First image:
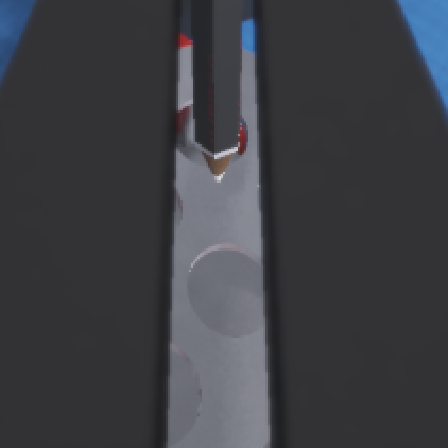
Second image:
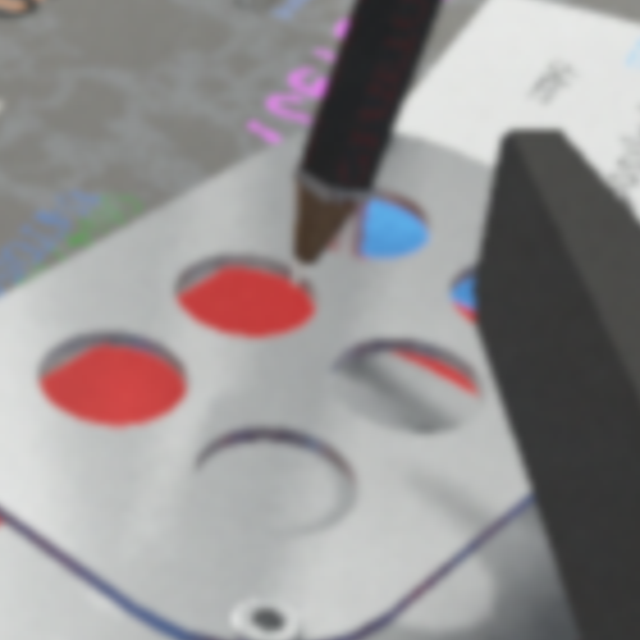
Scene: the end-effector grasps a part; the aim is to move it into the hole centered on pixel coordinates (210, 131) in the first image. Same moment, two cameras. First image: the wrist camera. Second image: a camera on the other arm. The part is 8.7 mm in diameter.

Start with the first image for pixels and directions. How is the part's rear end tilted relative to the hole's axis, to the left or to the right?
left

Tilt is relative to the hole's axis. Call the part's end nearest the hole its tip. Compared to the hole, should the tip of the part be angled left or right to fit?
Left.

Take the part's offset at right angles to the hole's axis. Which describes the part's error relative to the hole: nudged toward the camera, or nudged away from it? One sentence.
It's nudged toward the camera.

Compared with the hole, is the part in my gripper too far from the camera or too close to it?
It's too close to the camera.

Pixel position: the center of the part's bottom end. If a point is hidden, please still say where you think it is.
[217, 179]

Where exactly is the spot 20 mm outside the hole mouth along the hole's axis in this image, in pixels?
[228, 69]

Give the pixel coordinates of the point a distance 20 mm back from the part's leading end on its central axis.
[217, 111]

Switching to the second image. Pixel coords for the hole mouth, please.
[276, 479]

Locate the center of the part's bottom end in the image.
[295, 282]

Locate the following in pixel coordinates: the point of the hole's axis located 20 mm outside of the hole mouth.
[295, 313]

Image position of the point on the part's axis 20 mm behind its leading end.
[354, 120]

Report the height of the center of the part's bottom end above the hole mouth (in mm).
11.4 mm

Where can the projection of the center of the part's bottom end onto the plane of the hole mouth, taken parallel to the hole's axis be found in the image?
[285, 370]

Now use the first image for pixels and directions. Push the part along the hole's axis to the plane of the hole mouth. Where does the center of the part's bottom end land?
[206, 213]
